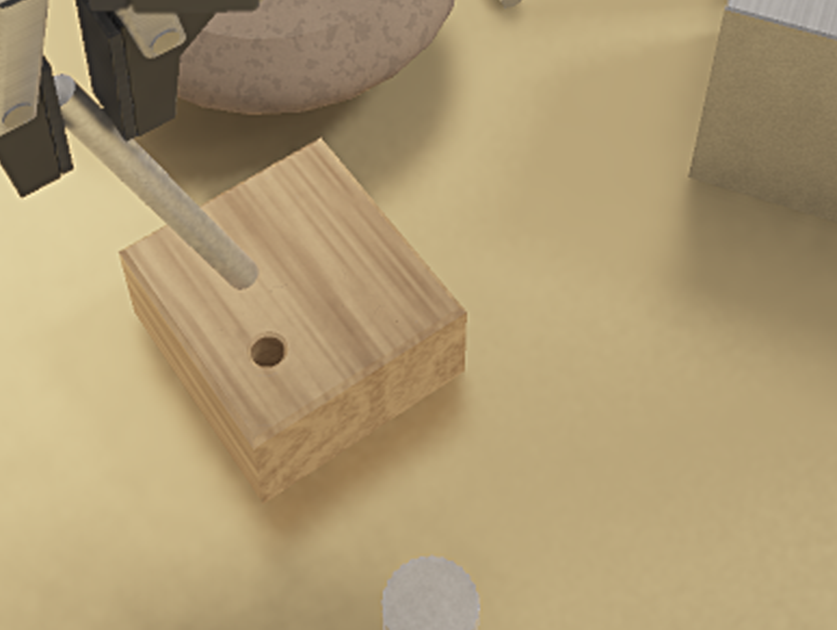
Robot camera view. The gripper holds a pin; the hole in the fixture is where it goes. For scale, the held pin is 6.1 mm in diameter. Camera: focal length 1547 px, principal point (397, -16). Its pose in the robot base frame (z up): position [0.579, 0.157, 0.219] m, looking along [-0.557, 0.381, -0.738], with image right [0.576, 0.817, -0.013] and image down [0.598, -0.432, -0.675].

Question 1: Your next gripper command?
Swing the pin's top 19° right and 4° away from the camera, pivoting on its tip. Move the pin 2.3 mm right and 4.6 mm toward the camera. Then slide it straight in.
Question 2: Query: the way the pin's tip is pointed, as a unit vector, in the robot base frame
[0.08, 0.33, -0.94]
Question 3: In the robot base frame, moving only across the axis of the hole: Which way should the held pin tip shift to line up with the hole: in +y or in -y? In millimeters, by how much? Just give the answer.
0.2 mm +y
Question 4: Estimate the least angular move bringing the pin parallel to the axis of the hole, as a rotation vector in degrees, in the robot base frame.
[-19, 4, 0]
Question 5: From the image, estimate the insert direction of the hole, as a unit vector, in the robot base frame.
[0.00, 0.00, -1.00]
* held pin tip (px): (243, 274)
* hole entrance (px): (267, 349)
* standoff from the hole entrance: 21.1 mm
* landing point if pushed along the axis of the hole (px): (252, 331)
